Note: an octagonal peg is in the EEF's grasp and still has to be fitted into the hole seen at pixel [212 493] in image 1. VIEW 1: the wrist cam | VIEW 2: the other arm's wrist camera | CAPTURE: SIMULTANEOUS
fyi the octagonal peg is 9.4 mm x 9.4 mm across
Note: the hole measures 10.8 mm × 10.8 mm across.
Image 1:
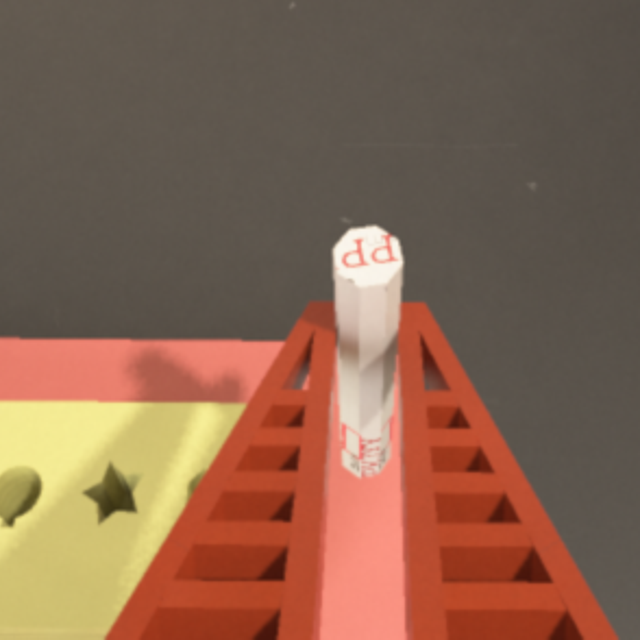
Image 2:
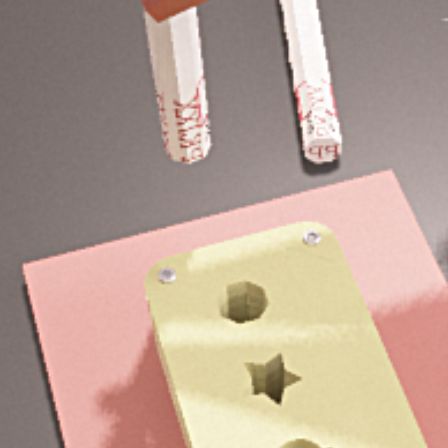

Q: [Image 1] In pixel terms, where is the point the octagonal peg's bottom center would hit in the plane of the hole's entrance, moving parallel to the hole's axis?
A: (364, 483)
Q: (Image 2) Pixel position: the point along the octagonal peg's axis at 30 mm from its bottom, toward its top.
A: (174, 45)
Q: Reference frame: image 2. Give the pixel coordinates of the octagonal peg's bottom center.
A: (187, 146)
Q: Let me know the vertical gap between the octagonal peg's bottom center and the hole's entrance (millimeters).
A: 17.5 mm
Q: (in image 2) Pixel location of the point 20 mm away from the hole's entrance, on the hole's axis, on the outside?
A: (237, 245)
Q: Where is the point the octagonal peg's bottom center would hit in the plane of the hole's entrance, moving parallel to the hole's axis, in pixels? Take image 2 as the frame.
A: (194, 197)
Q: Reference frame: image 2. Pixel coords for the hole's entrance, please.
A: (242, 302)
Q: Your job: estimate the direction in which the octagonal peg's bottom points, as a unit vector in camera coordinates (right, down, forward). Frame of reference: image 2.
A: [0.05, 0.59, 0.80]
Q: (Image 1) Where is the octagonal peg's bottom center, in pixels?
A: (365, 451)
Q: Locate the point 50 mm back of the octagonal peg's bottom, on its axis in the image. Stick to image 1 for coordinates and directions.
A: (366, 333)
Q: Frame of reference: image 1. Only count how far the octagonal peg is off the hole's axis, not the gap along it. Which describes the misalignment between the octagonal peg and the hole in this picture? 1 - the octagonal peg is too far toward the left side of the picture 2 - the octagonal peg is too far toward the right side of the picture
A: 2
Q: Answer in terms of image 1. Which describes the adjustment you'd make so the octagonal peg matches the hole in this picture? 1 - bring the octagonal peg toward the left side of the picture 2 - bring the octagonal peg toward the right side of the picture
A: 1
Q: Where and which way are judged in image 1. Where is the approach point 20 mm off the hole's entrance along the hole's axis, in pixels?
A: (201, 457)
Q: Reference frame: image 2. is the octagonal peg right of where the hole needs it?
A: no
